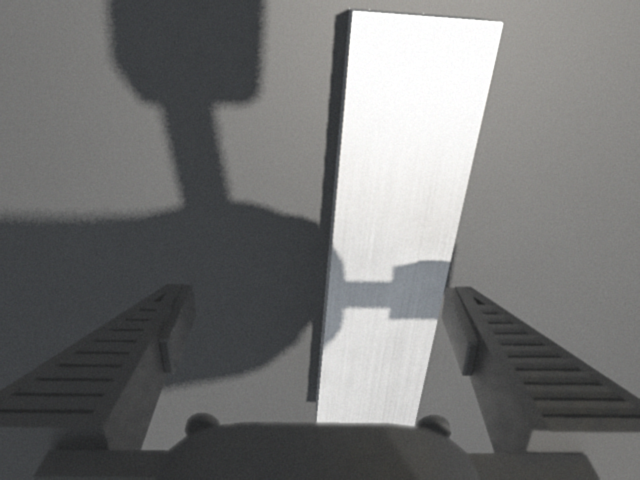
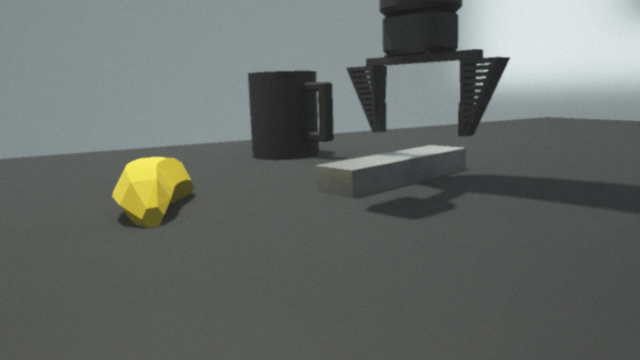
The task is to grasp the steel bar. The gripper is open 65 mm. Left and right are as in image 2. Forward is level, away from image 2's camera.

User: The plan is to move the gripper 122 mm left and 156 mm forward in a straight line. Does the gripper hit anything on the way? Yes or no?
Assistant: Yes
